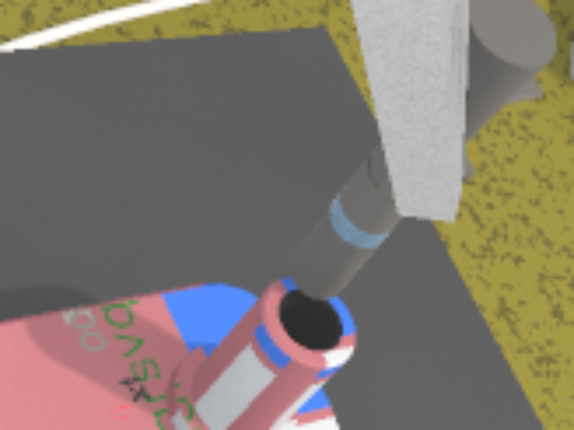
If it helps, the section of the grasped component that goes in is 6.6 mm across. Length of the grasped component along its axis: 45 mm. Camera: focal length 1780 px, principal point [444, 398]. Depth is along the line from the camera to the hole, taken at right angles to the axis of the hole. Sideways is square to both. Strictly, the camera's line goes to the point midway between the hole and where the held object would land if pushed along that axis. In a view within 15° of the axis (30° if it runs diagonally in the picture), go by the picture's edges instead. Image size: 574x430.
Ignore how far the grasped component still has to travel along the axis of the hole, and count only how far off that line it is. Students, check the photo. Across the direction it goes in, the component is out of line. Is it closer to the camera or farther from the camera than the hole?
Farther
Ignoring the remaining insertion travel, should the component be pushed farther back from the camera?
No.
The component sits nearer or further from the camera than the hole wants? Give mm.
Further, 3.8 mm.
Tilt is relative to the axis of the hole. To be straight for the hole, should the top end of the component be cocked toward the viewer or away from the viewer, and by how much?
Away from the viewer, 5°
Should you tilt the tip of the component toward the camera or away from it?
toward
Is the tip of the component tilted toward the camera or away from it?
away
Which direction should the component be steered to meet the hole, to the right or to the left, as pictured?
It should be steered to the right.
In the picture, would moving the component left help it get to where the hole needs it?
No
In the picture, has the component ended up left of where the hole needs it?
Yes
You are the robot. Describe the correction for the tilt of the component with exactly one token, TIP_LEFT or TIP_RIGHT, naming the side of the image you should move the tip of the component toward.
TIP_LEFT
